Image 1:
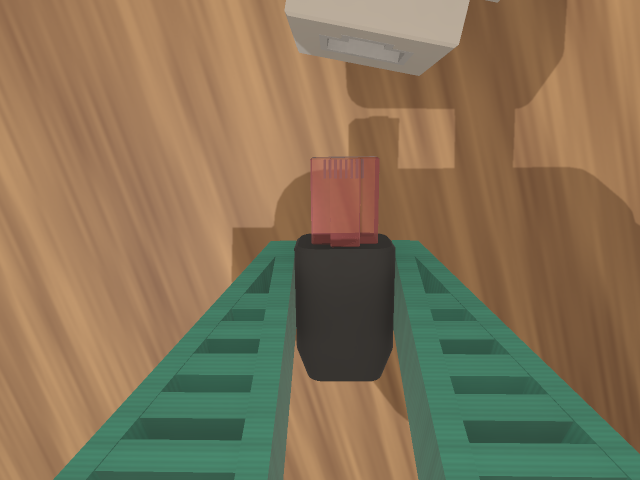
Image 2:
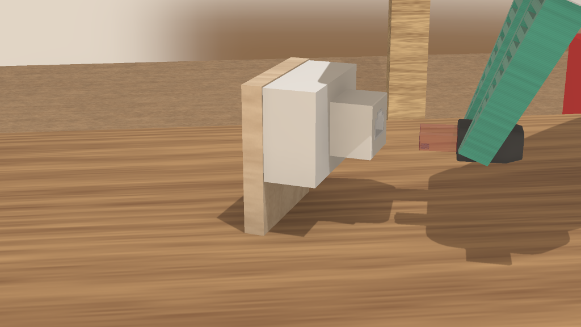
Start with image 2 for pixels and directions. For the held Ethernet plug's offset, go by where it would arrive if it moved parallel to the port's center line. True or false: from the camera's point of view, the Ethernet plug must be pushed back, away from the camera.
False
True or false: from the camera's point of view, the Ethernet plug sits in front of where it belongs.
False
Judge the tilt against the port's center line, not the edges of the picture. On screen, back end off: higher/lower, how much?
Higher, 3°
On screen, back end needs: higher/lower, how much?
Lower, 3°
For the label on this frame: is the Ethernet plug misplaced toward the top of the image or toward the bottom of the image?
Bottom
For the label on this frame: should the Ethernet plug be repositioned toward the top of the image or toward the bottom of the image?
Top
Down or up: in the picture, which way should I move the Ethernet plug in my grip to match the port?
up
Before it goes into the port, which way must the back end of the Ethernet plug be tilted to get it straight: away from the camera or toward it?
The back end must be tilted 11° toward the camera.
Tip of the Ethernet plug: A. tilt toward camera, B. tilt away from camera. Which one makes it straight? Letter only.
B
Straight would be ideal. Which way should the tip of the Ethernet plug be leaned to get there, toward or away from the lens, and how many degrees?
Away from the lens, 11°
